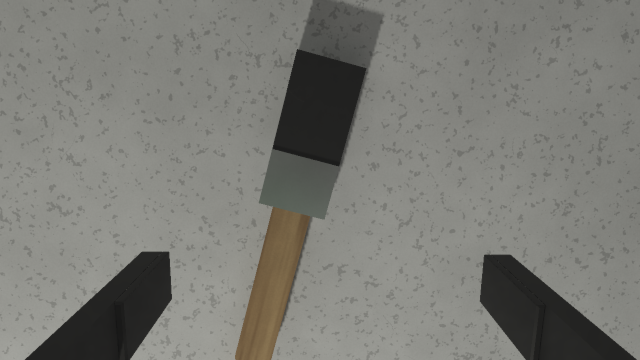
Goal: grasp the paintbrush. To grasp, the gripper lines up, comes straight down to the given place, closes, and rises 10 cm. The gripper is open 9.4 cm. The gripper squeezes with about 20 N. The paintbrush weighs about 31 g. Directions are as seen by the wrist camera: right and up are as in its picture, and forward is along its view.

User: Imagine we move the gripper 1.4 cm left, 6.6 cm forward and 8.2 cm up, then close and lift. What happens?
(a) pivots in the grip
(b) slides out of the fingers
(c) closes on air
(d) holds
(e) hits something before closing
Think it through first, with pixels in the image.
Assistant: Open fingertips: (190, 62) and (398, 65)
Their height above the table: 0.4 cm
Way in: clear.
The fingers overlap it by 0.8 cm from their tips.
Width at the pads: 3.2 cm
Once gripped, the pads press on it head-on.
Weight: about 31 g
Center of mass: (293, 205), 6.6 cm horizontally from the middle of where it's gripped
The pads can hold that.
Answer: d

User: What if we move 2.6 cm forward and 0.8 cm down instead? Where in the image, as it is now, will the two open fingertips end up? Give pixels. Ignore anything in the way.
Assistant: (195, 282) and (455, 284)

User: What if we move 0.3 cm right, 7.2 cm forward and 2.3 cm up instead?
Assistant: (229, 193) and (431, 195)

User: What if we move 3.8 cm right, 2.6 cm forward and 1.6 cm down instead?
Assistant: (302, 303) and (561, 305)

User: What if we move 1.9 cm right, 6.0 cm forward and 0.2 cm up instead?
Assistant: (260, 240) and (473, 242)

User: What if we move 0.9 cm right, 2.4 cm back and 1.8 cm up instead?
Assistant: (175, 222) and (551, 226)

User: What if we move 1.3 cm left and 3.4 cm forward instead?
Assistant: (166, 255) and (413, 257)
